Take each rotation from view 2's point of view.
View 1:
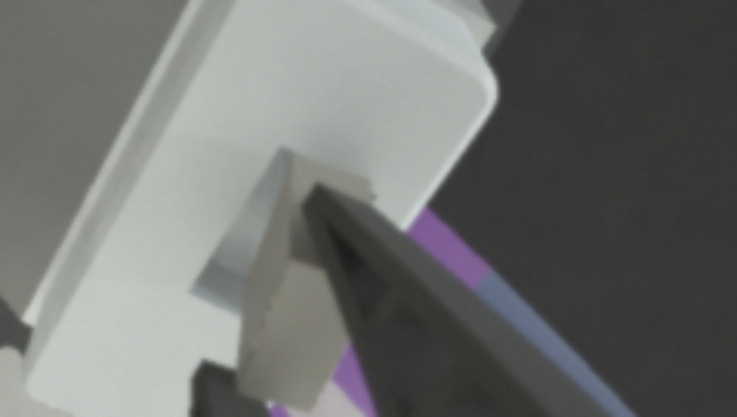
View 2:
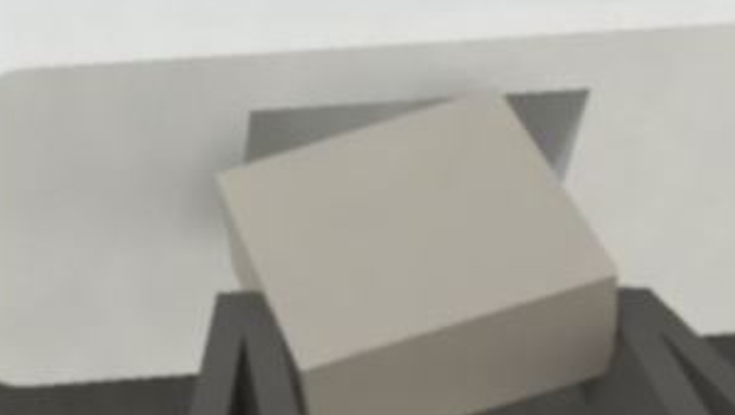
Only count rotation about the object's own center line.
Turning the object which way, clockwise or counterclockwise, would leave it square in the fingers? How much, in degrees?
12.7° clockwise
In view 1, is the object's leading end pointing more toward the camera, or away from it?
Away
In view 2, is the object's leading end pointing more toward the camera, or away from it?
Away
